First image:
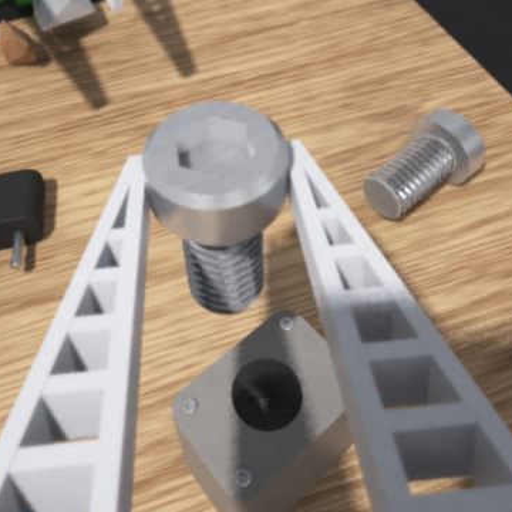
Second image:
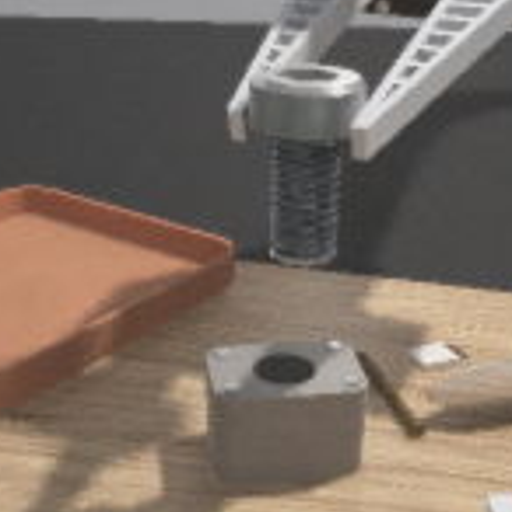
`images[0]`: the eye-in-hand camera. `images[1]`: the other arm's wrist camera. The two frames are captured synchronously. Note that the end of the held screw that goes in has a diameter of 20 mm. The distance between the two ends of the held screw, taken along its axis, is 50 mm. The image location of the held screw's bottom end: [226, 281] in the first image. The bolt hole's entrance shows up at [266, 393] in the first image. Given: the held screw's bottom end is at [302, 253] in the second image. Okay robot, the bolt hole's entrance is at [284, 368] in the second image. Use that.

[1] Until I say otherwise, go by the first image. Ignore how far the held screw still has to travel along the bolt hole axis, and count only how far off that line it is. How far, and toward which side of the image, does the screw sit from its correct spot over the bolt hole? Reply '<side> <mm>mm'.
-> left 8.0mm

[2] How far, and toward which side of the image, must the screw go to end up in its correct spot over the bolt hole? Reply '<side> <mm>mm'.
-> right 8.0mm

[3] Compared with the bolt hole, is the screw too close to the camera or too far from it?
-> Too far
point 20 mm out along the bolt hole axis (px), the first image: [264, 358]
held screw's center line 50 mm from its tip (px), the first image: [214, 146]
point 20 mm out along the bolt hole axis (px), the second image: [286, 313]
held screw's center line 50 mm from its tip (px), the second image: [308, 76]
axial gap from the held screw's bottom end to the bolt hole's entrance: 45.0 mm
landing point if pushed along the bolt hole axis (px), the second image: [296, 386]
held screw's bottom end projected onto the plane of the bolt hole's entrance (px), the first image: [237, 367]
